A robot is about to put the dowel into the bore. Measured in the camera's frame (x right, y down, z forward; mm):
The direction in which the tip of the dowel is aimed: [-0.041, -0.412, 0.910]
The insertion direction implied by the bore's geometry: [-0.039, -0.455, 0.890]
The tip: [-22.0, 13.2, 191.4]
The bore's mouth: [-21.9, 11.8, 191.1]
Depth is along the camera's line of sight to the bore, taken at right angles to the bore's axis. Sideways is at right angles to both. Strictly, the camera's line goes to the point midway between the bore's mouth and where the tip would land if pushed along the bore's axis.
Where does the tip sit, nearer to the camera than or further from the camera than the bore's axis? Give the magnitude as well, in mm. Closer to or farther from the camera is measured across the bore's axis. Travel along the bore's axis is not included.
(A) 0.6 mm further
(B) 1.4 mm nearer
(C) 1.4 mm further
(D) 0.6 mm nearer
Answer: C
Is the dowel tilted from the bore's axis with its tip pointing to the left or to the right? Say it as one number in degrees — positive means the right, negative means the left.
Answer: 0
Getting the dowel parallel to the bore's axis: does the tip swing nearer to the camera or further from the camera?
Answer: Nearer
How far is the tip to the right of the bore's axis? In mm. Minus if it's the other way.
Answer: 0.2
